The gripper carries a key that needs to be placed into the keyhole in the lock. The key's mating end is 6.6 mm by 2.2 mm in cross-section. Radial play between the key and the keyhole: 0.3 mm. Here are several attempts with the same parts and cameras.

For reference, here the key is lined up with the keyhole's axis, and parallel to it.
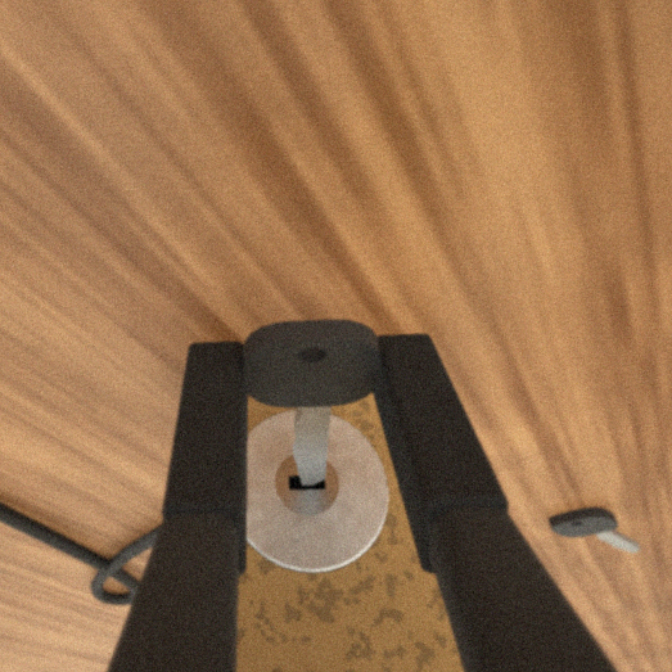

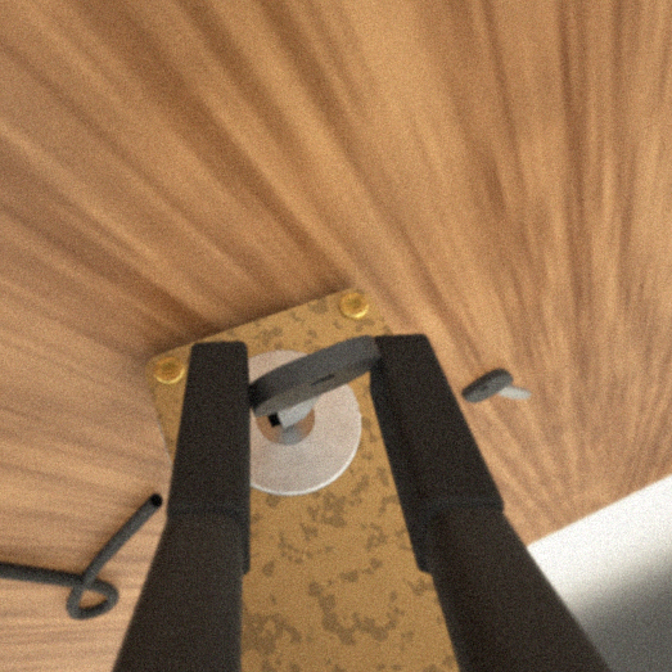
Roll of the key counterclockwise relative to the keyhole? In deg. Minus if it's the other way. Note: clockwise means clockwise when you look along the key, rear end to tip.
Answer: 1

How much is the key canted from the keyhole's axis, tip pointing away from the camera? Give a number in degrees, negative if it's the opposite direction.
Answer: 14

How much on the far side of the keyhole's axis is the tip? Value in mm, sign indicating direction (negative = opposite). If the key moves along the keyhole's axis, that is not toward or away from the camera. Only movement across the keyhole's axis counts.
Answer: -1.8

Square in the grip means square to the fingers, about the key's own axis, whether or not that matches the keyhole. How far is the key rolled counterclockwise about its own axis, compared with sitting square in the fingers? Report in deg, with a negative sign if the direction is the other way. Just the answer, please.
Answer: 20
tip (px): [285, 421]
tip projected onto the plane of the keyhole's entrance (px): [285, 424]

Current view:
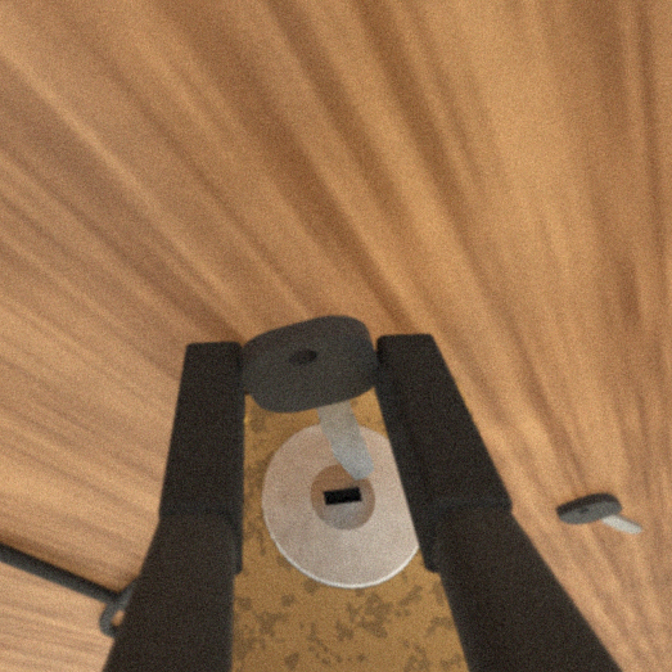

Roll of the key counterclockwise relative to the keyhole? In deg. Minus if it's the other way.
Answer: 1

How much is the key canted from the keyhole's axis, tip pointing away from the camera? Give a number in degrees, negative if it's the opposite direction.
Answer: 5

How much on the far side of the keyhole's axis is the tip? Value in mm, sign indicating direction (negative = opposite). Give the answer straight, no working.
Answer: 3.7

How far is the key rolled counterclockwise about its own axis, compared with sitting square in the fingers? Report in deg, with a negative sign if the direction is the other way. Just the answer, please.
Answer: 6
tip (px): [358, 473]
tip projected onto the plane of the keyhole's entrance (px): [357, 481]

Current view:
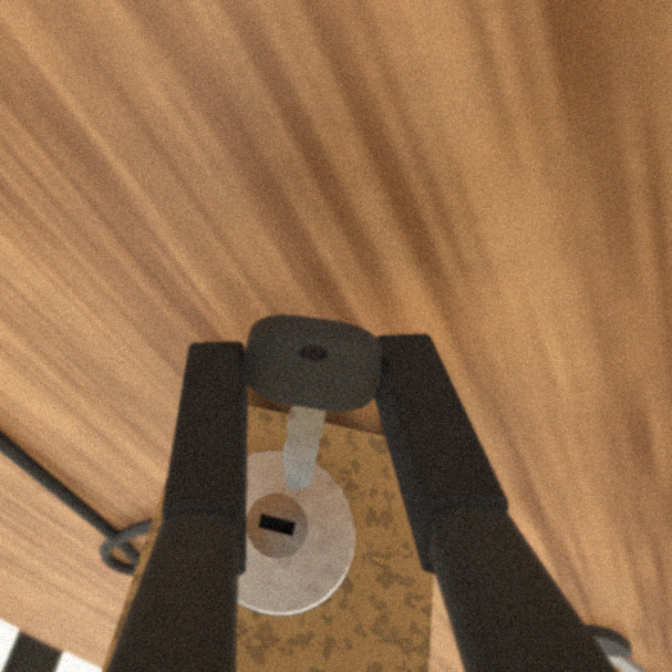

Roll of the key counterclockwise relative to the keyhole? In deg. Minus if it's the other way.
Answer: 5

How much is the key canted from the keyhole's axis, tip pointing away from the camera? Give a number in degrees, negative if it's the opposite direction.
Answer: -1

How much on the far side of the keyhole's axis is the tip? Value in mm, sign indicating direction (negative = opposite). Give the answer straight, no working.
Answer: 4.4

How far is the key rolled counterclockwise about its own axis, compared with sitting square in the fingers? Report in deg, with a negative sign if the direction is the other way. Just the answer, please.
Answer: -10
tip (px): [292, 483]
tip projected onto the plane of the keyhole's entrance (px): [292, 503]
